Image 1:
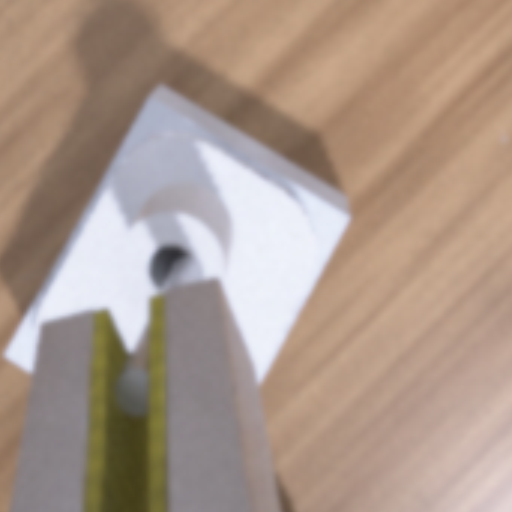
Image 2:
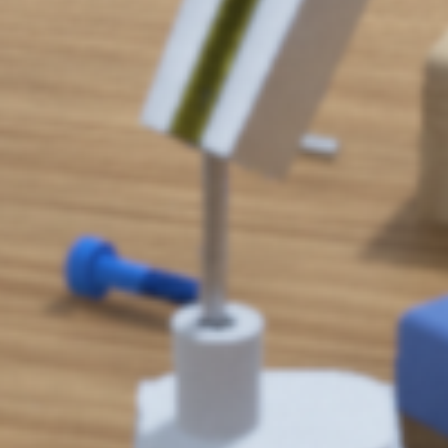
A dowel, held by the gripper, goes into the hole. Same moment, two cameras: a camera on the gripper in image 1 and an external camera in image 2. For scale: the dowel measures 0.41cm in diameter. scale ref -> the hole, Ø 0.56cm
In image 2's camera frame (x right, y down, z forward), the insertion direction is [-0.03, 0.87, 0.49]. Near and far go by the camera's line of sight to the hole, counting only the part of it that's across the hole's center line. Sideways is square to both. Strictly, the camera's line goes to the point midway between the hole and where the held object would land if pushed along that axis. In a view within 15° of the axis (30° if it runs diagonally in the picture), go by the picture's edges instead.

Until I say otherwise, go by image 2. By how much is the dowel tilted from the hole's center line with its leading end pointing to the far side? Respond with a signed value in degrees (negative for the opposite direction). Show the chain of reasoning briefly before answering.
If it were straight, the dowel would be seen about 66° from end-on
It's seen about 65° from end-on
Its tail end leans 66 - 65 = 1° to the near side, so its leading end points to the far side
Answer: 1

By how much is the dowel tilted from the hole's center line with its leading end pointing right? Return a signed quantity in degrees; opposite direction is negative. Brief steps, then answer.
Leading end at [213, 314]
20 mm back along its center line: [215, 192]
If it were straight, that would be at [212, 191]
The difference has a component of 2.5 px right
At about 6.74 px/mm, that's 2.5 / 6.74 = 0.4 mm
Its tail end leans asin(0.4 / 20) = 1° that way, so its leading end points left
Answer: -1

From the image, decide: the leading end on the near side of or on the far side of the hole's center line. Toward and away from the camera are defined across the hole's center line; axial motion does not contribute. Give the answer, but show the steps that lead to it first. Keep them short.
Image 2: leading end at [213, 314], hole at [218, 321]
Image 1: leading end at [187, 273], hole at [169, 269]
Let g be the gap along the axis, d the offset away from image 2's camera, and s the offset to the right in image 2
s ≈ -0.7 mm
In image 2 it looks 1.1 mm out along the axis: 0.91 g + 0.41 d = 1.1
In image 1 it looks 2.2 mm across the axis (right is positive): 1.0 d - 0.1 s = 2.2
Solving: g = 0.2 mm, d = 2.1 mm
Answer: Far side

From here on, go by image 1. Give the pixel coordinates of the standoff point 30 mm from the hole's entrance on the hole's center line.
[131, 362]

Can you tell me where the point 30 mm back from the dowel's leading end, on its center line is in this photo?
[146, 369]

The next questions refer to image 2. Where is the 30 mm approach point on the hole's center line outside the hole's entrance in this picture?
[217, 133]

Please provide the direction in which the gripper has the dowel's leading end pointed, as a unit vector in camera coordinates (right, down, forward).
[-0.05, 0.86, 0.51]

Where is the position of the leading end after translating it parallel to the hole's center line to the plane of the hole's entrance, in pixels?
[213, 316]

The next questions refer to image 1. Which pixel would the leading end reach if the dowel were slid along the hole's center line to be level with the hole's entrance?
[188, 273]

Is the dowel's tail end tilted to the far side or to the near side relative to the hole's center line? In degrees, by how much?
Far side, 1°
